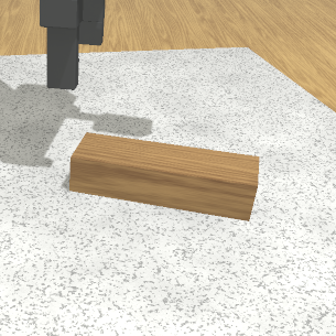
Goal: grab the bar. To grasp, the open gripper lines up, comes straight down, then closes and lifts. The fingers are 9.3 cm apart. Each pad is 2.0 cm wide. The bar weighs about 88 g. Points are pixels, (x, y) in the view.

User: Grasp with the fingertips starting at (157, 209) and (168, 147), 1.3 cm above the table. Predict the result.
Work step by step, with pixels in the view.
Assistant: Way in: clear.
The fingers overlap it by 1.4 cm from their tips.
Width at the pads: 4.4 cm
Once gripped, the pads press on it head-on.
Weight: about 88 g
Center of mass: (162, 174), 0.1 cm horizontally from the middle of where it's gripped
The pads can hold that.
Answer: It's held firmly, and lifts cleanly.
